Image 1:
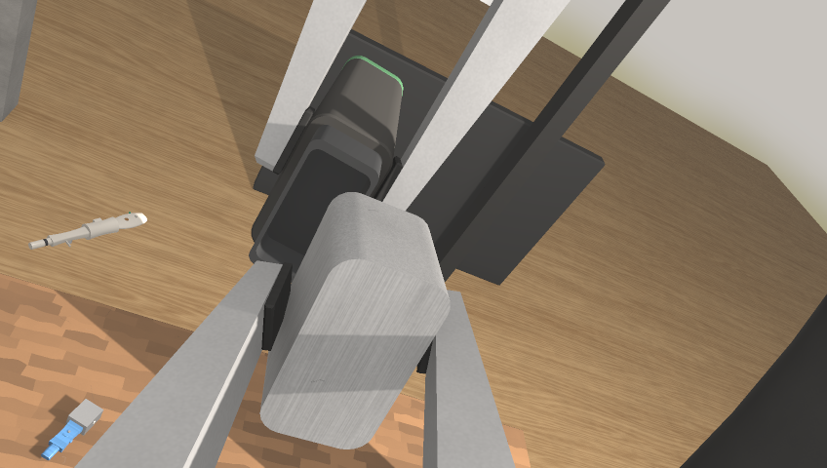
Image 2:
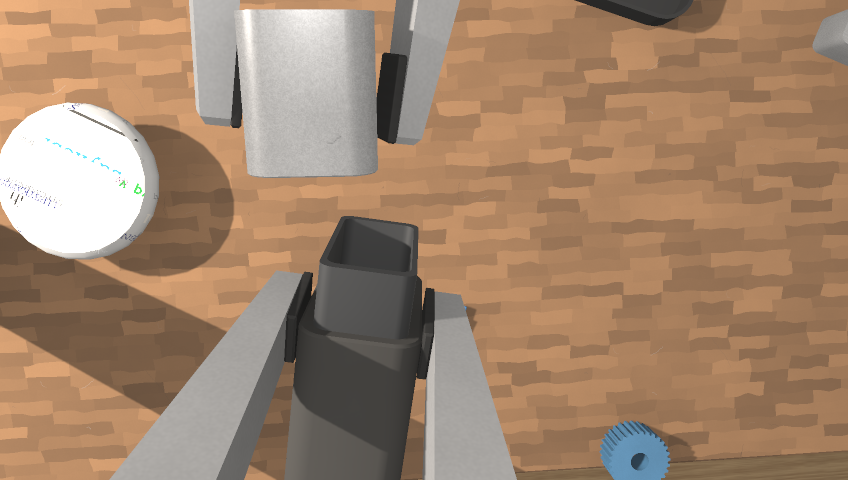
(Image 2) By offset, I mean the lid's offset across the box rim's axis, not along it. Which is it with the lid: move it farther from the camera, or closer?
Move it closer to the camera, 4 mm.

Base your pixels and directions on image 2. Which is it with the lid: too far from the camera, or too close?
Too far from the camera, 4 mm.

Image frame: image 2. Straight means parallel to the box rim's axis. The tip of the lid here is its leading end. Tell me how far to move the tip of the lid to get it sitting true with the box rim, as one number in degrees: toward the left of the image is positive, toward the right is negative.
8°

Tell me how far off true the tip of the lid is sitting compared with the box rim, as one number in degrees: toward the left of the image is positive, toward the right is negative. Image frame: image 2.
-8°

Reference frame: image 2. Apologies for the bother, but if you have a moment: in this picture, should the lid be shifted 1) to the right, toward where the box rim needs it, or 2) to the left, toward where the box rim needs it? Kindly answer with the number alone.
1

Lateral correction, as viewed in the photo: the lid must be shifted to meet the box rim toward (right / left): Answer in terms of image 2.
Right
